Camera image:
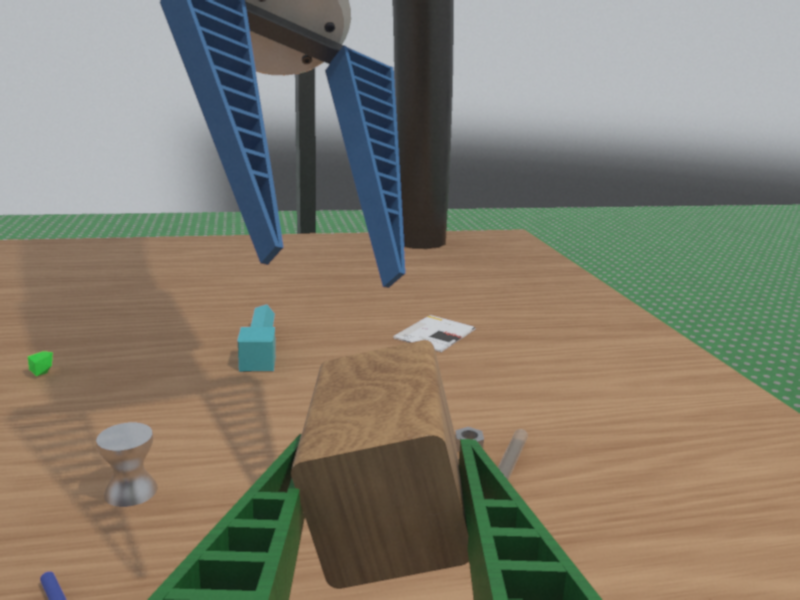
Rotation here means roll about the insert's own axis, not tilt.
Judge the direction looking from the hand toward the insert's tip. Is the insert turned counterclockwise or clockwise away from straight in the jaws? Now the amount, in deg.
15° counterclockwise
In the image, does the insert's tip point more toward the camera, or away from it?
away
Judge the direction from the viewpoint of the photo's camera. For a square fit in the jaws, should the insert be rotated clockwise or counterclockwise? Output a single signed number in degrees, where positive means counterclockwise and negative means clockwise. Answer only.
-15
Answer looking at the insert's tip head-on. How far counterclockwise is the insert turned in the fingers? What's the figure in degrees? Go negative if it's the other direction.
-15
